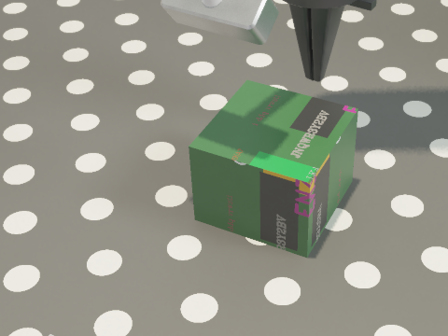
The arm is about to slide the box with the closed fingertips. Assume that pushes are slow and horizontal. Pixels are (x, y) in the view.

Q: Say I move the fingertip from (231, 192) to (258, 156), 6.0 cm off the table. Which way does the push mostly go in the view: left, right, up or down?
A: up

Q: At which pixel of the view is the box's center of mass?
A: (275, 164)

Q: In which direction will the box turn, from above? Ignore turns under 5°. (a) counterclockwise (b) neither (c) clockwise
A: b
